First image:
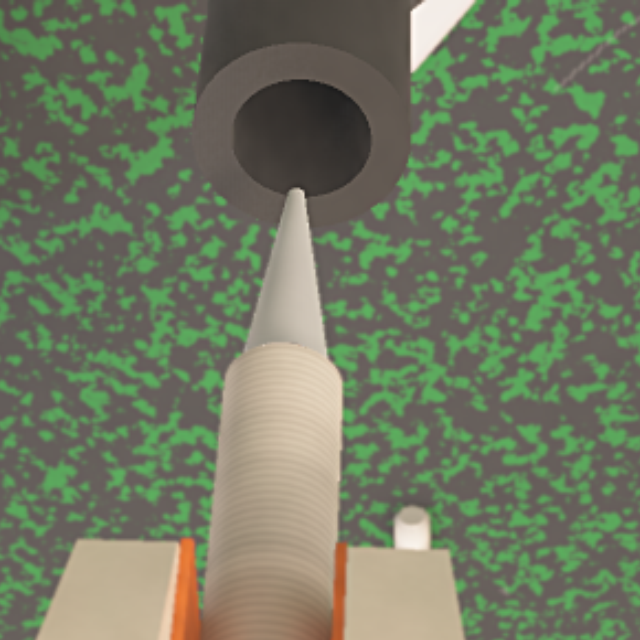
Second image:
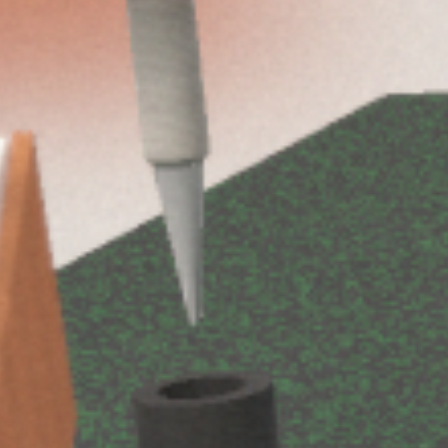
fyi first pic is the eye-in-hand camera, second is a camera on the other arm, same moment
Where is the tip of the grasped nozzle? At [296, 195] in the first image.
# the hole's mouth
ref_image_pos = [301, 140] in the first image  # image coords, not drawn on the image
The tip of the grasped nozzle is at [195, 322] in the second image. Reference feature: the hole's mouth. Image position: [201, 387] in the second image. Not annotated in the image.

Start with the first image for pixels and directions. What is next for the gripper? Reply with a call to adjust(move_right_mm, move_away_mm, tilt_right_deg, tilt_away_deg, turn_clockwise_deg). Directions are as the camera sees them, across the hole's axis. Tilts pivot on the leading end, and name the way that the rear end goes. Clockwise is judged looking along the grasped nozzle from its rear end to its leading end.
adjust(0.1, 1.1, 0, 0, 0)
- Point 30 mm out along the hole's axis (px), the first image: [281, 445]
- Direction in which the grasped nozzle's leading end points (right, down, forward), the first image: [0.03, -0.79, 0.61]
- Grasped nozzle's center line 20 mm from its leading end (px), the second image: [175, 141]
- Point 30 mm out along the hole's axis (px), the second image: [172, 118]
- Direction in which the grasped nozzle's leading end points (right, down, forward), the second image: [0.09, 0.98, 0.20]
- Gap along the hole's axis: 8 mm
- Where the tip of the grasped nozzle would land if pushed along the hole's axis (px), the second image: [202, 390]
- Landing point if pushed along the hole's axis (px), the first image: [300, 126]

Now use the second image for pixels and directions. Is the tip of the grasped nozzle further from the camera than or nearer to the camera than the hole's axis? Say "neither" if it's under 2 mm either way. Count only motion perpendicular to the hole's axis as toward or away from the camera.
neither

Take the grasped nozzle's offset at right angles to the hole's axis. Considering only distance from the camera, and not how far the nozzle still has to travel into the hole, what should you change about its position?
Move it farther from the camera
